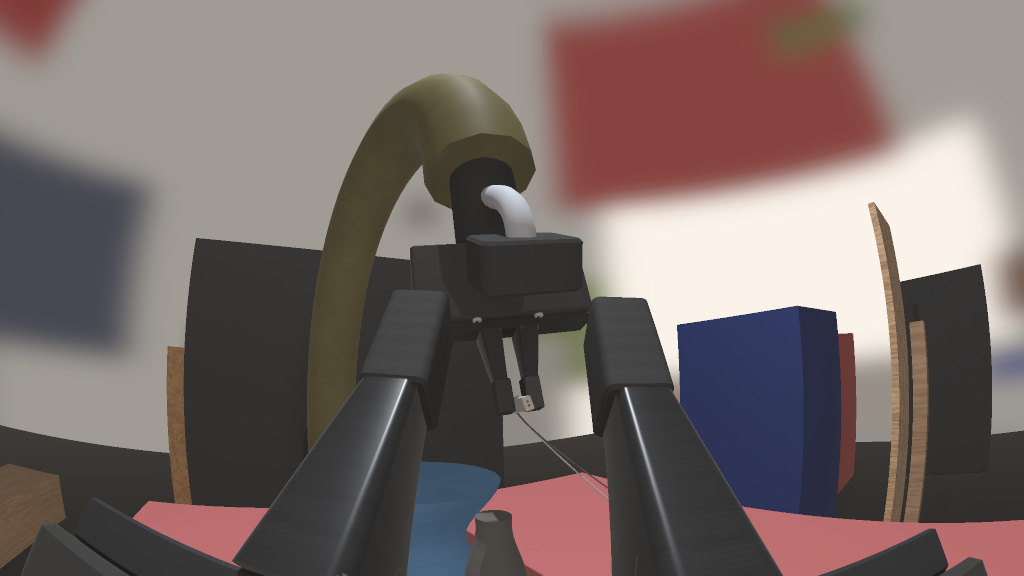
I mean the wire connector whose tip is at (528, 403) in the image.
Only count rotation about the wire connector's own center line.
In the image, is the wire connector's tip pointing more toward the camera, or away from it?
Toward

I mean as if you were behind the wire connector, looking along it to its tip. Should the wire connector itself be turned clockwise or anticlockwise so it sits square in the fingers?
Anticlockwise

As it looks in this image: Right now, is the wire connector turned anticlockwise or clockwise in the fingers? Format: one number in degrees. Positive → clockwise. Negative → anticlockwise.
-13.1

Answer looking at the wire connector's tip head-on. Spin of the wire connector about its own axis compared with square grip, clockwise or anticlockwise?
Anticlockwise

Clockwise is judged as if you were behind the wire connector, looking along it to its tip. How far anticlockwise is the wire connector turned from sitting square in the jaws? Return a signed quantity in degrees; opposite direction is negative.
-13.1
